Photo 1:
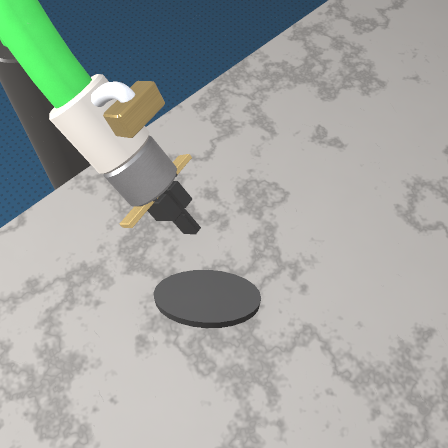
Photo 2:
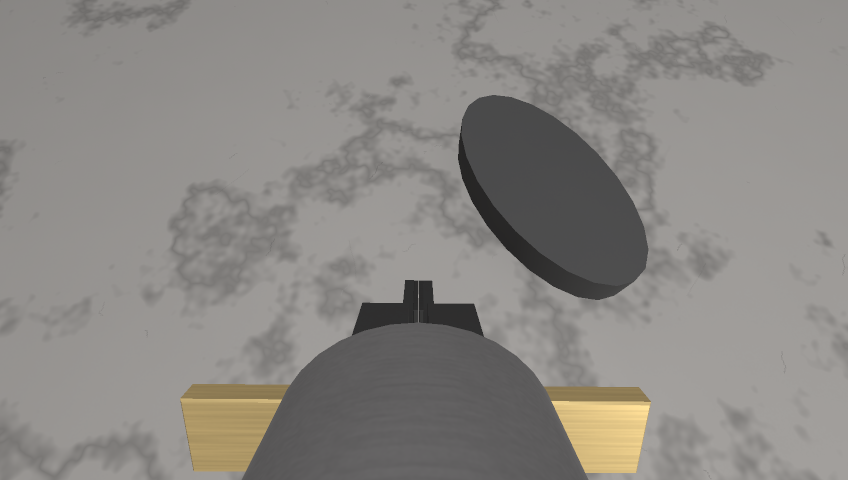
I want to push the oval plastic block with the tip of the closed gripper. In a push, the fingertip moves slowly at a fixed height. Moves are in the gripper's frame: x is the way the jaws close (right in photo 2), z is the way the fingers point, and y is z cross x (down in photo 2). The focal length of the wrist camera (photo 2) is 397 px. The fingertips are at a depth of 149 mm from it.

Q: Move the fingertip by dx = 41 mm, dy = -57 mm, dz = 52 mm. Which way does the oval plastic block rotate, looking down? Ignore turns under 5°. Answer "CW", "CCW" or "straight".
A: CW

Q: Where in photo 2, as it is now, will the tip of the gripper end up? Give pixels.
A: (509, 147)

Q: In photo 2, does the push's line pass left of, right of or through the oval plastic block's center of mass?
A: Left of it

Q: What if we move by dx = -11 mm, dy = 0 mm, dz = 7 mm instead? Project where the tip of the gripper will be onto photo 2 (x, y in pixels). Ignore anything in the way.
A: (390, 299)

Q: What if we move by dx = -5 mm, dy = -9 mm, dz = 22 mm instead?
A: (406, 264)

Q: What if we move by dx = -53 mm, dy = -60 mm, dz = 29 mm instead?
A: (287, 139)

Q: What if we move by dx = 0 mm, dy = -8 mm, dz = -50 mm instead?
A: (417, 371)

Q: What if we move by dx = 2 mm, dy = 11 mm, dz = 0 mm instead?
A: (423, 333)
